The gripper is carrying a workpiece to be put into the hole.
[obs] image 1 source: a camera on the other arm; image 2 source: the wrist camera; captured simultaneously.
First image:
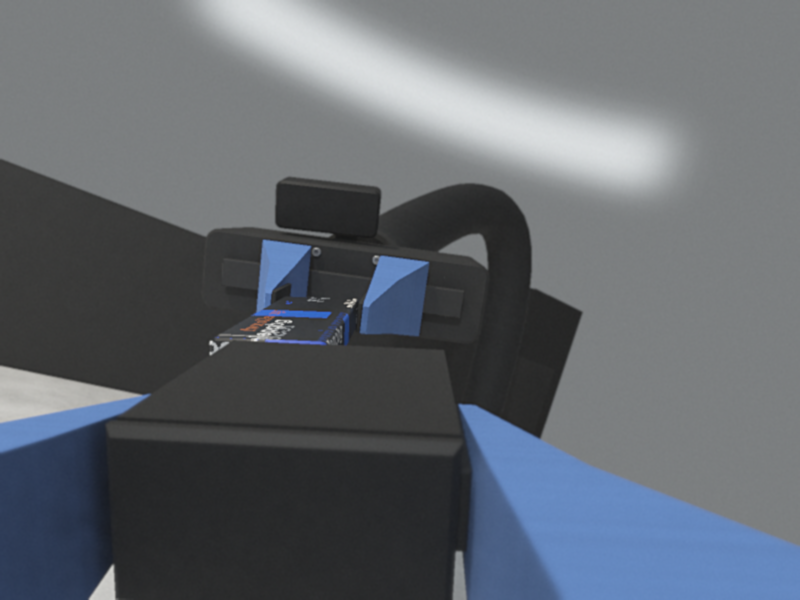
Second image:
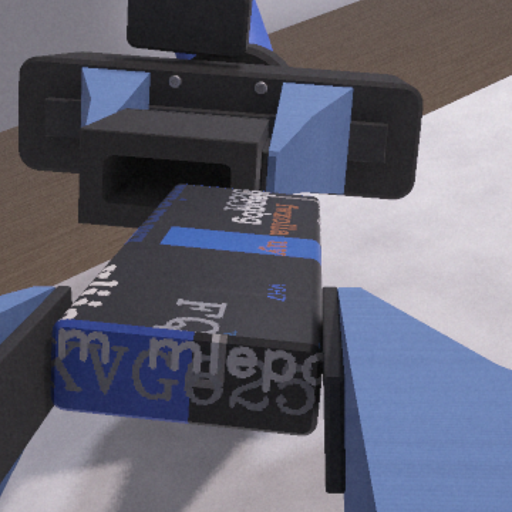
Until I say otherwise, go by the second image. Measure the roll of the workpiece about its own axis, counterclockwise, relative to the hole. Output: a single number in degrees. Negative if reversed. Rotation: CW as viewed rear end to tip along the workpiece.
-1

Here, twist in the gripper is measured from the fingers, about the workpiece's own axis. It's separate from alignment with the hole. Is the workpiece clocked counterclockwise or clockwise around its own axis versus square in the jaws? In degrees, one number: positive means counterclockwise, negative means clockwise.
-6

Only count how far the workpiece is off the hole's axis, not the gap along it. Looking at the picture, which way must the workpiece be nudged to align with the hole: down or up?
Up

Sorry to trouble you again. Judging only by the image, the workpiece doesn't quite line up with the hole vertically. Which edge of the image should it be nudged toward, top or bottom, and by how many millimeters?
Top, 1.3 mm

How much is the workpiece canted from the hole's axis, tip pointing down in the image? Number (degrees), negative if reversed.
0

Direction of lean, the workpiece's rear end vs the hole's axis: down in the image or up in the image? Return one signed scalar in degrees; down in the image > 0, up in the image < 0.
0

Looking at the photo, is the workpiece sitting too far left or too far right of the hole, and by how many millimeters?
Too far right, 23.7 mm

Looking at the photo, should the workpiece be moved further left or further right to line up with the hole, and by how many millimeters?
Further left, 23.7 mm
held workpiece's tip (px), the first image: (267, 361)
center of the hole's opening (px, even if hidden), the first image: (337, 400)
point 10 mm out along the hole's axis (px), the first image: (343, 386)
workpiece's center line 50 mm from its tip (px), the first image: (306, 324)
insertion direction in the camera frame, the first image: [-0.03, 0.16, -0.99]
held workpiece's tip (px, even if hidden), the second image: (245, 215)
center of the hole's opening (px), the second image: (166, 183)
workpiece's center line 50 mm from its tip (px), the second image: (215, 295)
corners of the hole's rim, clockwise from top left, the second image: (103, 154), (232, 164), (229, 213), (101, 202)
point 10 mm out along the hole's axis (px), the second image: (158, 192)
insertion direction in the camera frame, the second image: [0.06, -0.18, 0.98]
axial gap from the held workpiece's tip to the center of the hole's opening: 26.4 mm
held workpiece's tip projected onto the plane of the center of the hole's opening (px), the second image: (254, 189)
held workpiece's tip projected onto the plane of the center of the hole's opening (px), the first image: (234, 393)

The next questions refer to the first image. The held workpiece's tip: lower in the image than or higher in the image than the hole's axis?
higher

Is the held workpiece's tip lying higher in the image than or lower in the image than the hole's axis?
higher
